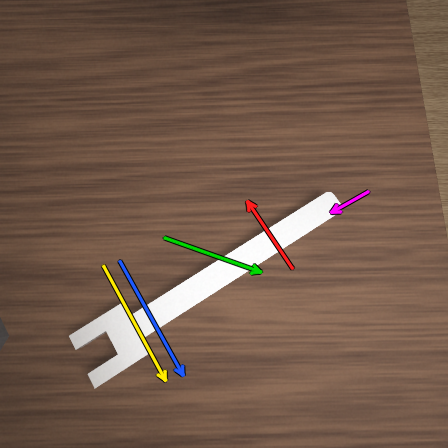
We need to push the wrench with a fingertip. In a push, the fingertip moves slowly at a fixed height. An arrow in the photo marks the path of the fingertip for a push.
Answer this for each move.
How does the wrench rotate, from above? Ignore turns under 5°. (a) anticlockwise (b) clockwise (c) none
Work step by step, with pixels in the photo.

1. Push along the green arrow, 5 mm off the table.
Center of mass: (204, 284)
Path: (164, 238) to (260, 271)
Looking along the push, its line passes 24 mm left of the center of mass.
Pushing on the left turns it clockwise.
Answer: b
